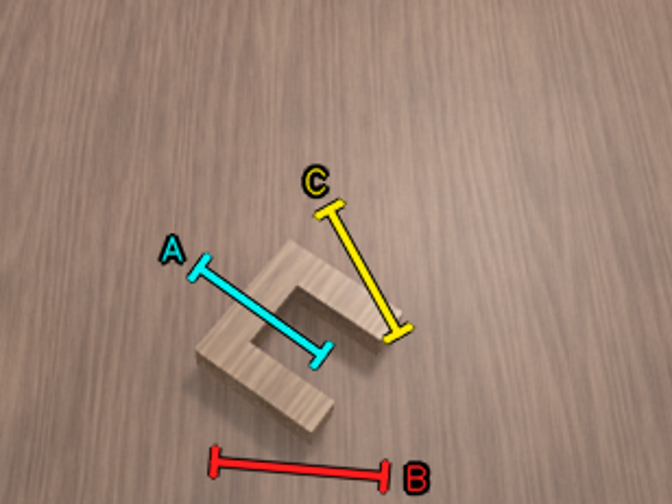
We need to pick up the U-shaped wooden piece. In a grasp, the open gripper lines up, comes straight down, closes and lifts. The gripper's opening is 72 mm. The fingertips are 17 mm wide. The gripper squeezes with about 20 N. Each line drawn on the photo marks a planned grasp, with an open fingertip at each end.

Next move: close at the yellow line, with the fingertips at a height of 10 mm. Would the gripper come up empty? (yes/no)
yes
